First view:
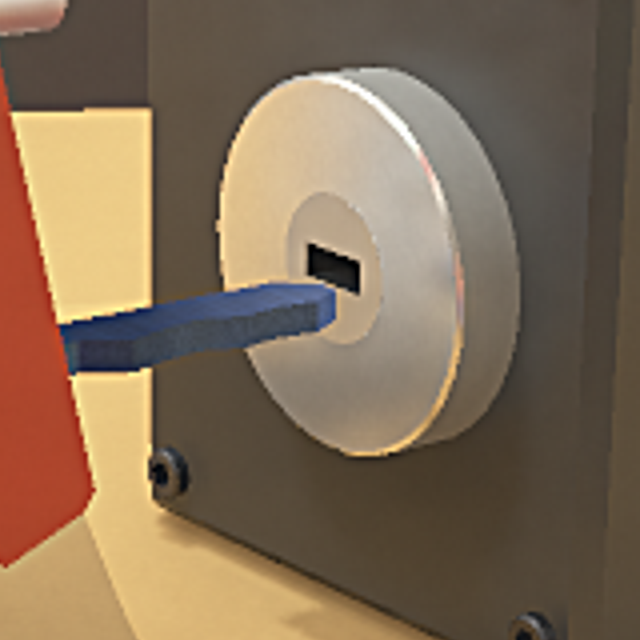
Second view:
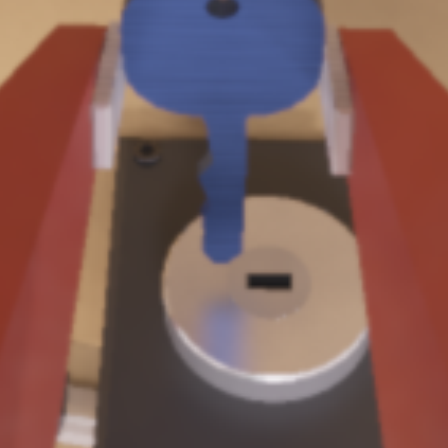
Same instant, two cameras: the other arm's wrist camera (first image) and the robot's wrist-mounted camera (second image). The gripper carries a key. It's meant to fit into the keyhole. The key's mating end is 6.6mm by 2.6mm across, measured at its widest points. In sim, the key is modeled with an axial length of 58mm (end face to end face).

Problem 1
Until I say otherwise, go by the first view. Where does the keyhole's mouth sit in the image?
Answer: [333, 268]

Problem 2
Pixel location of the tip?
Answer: [327, 302]

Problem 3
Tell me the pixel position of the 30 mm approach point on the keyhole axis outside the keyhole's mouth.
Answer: [14, 326]

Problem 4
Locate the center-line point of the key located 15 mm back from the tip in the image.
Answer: [167, 334]

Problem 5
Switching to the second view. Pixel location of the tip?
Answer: [220, 256]

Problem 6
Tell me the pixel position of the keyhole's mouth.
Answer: [269, 281]

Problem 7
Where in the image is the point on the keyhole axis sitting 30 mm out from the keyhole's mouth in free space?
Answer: [273, 156]

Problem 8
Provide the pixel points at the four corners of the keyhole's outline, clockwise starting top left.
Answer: [245, 272], [292, 273], [292, 290], [245, 289]

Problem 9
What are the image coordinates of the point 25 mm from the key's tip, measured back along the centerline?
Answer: [221, 147]

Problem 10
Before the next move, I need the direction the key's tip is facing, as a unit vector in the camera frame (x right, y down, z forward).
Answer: [0.05, 0.74, 0.67]

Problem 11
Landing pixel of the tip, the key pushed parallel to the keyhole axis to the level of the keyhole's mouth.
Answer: [220, 280]

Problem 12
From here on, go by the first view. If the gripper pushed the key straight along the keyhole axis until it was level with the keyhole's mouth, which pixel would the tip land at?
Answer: [389, 290]

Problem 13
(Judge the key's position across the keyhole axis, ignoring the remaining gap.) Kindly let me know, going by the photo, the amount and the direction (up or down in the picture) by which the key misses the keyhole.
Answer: Down, 2.6 mm

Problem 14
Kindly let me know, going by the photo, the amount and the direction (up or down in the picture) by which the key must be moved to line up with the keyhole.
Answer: Up, 2.6 mm

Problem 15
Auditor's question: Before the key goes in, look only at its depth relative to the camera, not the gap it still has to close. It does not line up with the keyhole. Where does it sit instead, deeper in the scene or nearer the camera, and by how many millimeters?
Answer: Nearer the camera, 6.8 mm

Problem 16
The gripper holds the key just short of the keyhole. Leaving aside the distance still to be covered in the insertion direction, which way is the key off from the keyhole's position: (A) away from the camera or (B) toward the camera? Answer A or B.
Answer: B

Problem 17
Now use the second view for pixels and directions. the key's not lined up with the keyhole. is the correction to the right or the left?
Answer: to the right

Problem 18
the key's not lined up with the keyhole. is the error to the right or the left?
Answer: to the left
